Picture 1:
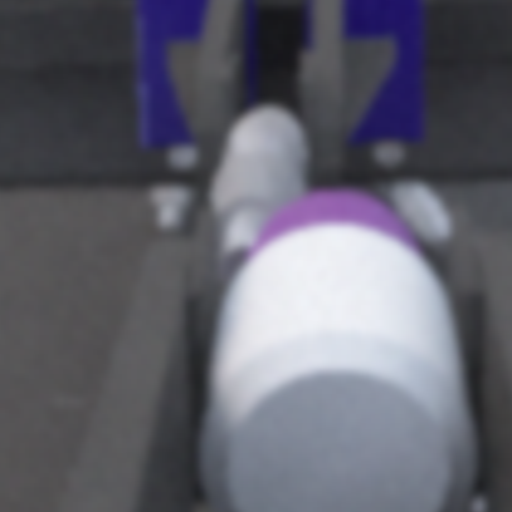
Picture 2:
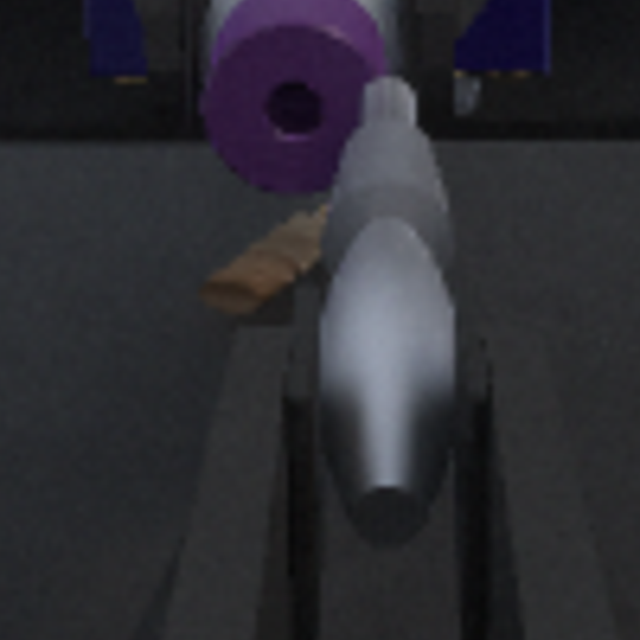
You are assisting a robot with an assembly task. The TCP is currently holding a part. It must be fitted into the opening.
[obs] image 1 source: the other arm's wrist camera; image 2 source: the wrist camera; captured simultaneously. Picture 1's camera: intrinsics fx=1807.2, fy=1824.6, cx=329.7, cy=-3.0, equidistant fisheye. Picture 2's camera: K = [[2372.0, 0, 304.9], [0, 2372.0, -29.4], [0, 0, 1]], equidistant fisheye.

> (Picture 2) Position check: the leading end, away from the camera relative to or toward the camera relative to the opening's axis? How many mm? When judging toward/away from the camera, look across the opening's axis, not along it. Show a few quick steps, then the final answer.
Picture 2: leading end at [388, 102], opening at [294, 109]
Picture 1: leading end at [245, 268], opening at [334, 274]
Let g be the gap along the axis, d the offset away from picture 2's camera, and s the offset to the right in picture 2
s ≈ 7.7 mm
In picture 2 it looks -1.5 mm out along the axis: 0.29 g + 0.95 d - 0.06 s = -1.5
In picture 1 it looks 0.7 mm out along the axis: 0.3 g - 0.95 d - 0.06 s = 0.7
Solving: g = 0.2 mm, d = -1.2 mm
Answer: Toward, 1.2 mm
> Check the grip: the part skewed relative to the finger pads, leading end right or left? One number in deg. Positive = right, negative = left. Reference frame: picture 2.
0
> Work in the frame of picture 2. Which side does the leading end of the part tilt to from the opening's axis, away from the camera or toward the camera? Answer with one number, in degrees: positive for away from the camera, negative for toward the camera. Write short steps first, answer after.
If it were straight, the part would be seen about 17° from end-on
It's seen about 20° from end-on
Its back end leans 20 - 17 = 3° away from the camera, so its leading end points toward the camera
Answer: -3
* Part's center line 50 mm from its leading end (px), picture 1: [266, 157]
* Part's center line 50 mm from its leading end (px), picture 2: [388, 367]
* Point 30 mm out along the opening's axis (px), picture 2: [279, 233]
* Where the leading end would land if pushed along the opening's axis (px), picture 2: [388, 101]
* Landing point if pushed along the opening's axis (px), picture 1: [245, 269]
